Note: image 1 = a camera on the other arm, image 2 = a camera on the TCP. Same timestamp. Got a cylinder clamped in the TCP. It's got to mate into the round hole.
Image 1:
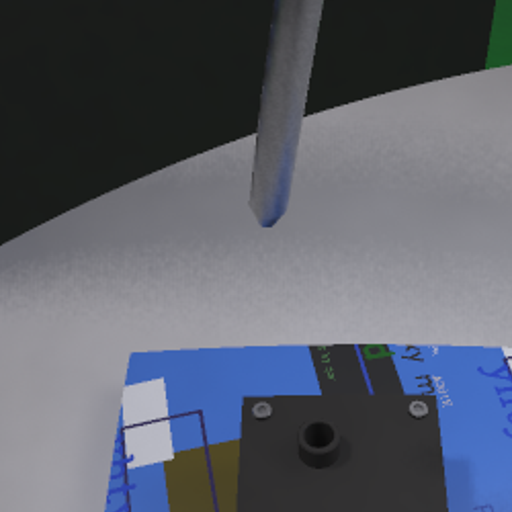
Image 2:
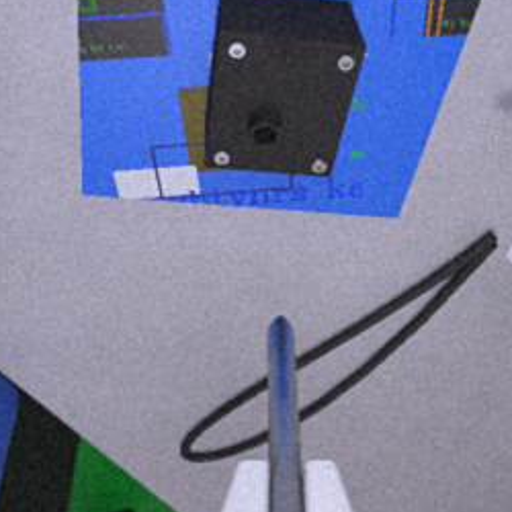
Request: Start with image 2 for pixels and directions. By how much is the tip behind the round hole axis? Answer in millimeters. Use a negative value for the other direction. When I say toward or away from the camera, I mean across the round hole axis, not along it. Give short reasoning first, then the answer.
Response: Image 2: tip at (280,319), round hole at (264,136)
Image 1: tip at (266,223), round hole at (318,434)
Let g be the gap along the axis, d the offset away from image 2's camera, and s the offset to the right in image 2
s ≈ -0.8 mm
In image 2 it looks 45.6 mm out along the axis: 0.59 g + 0.81 d = 45.6
In image 1 it looks -7.6 mm across the axis (right is positive): -0.98 d + 0.21 s = -7.6
Solving: g = 66.9 mm, d = 7.6 mm
Answer: 7.6
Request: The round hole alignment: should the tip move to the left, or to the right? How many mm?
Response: Right, 0.8 mm
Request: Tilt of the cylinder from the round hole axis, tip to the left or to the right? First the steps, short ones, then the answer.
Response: Tip at (280,319)
30 mm back along its center line: (283,416)
If it were straight, that would be at (290,431)
The difference has a component of 5.7 px to the left
At about 4.73 px/mm, that's 5.7 / 4.73 = 1.2 mm
Its tail end leans asin(1.2 / 30) = 2° that way, so its tip points to the right
Answer: Right
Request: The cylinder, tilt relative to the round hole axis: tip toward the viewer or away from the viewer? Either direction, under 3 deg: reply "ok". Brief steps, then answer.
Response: If it were straight, the cylinder would be seen about 52° from end-on
It's seen about 41° from end-on
Its tail end leans 52 - 41 = 11° toward the viewer, so its tip points away from the viewer
Answer: Away
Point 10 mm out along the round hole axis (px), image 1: (318,411)
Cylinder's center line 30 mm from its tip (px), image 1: (289,60)
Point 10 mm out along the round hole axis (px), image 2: (266,155)
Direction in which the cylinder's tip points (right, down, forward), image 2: [-0.03, -0.50, 0.87]
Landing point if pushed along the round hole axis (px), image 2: (264,155)
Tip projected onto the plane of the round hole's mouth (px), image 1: (287,438)
